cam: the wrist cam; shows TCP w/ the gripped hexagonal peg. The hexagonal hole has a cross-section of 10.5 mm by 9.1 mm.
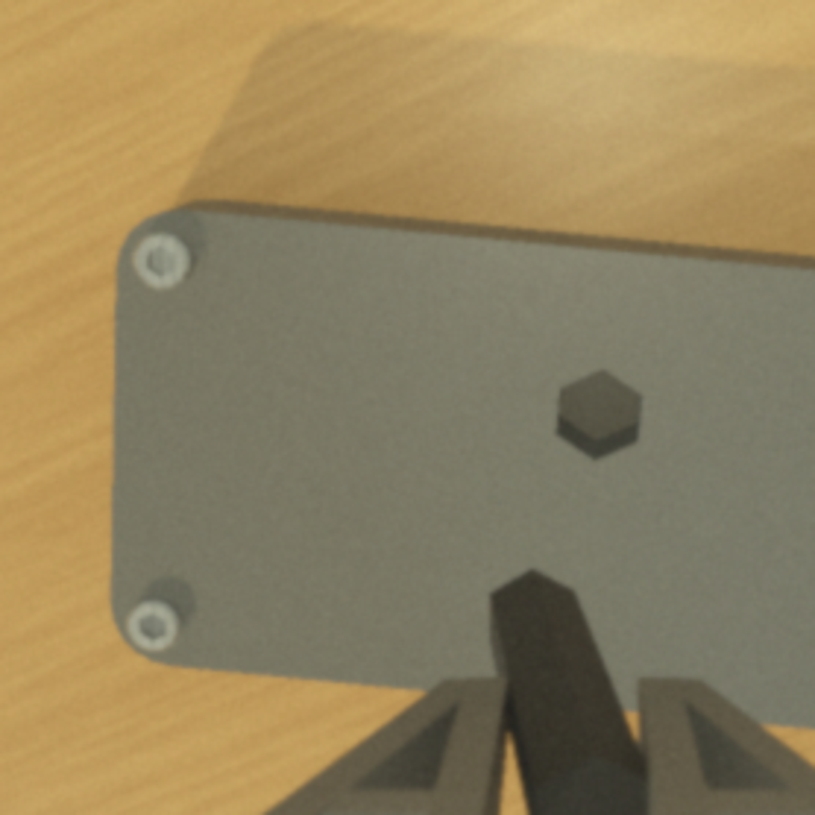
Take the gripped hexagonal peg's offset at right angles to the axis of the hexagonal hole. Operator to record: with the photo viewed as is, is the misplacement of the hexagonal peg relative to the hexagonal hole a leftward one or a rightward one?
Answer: Leftward
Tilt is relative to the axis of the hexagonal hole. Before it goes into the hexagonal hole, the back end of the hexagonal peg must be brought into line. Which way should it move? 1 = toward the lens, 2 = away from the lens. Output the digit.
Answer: 2
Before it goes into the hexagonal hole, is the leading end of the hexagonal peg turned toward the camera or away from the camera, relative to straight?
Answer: away
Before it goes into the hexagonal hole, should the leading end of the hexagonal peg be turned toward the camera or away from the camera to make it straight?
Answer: toward
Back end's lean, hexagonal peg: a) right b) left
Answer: a
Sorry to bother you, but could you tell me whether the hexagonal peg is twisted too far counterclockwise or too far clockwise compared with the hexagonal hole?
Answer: Counterclockwise
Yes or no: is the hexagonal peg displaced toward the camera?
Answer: No
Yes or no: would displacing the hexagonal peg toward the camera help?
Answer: Yes
